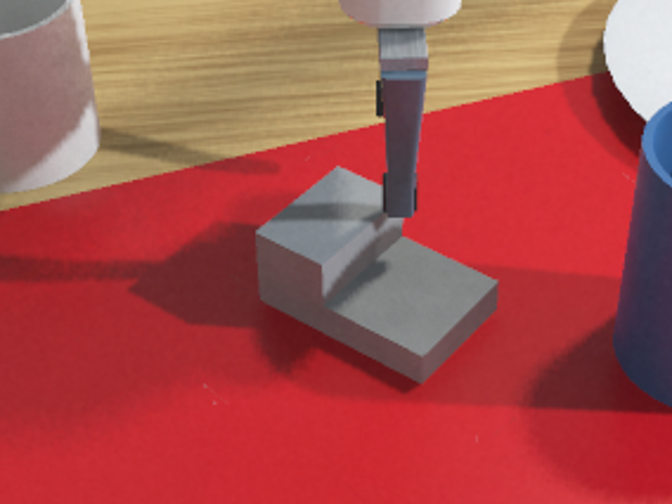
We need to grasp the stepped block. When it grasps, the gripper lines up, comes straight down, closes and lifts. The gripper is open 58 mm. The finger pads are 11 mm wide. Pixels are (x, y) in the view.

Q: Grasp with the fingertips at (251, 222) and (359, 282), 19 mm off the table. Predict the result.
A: It's held firmly, and lifts cleanly.
